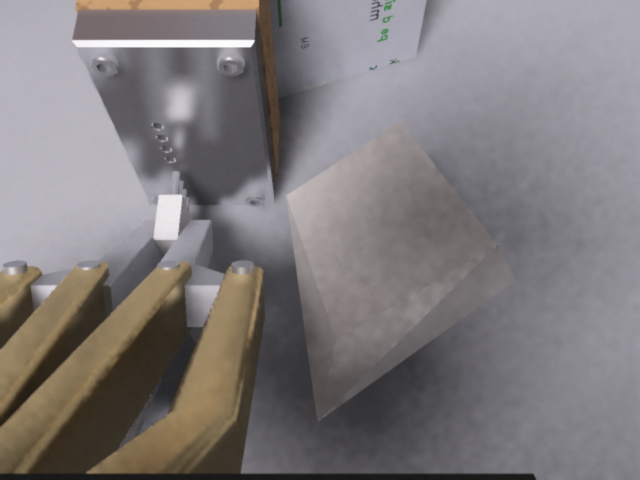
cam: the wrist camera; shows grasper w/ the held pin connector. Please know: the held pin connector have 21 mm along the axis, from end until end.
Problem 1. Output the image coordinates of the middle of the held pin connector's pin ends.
x=181, y=186
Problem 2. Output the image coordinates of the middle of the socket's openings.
x=163, y=144
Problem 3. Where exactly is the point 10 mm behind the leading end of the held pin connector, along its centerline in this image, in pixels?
x=177, y=218
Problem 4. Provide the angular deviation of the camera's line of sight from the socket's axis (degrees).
57.2°
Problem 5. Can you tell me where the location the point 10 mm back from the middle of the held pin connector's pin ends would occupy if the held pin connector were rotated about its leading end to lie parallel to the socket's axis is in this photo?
x=178, y=218
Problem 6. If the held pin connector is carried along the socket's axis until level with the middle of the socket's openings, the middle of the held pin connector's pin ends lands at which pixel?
x=182, y=176
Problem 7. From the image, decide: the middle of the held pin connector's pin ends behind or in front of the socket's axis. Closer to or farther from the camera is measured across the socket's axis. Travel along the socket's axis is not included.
behind
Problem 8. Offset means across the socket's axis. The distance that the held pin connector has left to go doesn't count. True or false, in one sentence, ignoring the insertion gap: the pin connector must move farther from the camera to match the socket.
False, it must not move farther from the camera.
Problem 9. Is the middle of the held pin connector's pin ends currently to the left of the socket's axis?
no
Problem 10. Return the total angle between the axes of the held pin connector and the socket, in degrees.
3.0°
